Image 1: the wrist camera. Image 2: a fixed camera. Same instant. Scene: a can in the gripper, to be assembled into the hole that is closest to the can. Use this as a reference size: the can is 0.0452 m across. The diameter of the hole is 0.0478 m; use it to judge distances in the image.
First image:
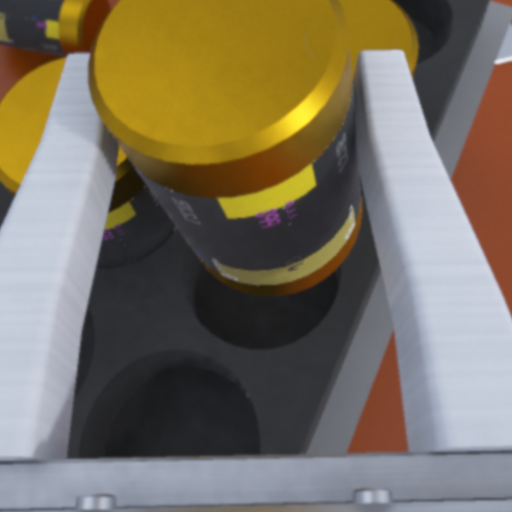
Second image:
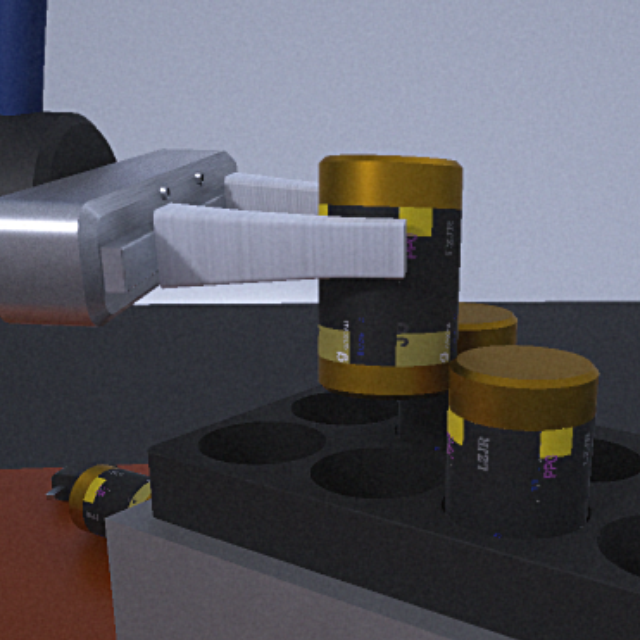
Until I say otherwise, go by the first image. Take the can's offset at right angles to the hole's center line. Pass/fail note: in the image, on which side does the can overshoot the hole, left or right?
Right
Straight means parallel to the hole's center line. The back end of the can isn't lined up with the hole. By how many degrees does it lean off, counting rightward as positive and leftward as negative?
-5°
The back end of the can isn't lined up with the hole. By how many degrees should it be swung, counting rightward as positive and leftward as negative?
+5°
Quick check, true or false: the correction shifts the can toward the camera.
True
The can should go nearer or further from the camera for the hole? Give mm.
Nearer, 2.4 mm.
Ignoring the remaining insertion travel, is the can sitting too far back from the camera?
Yes.
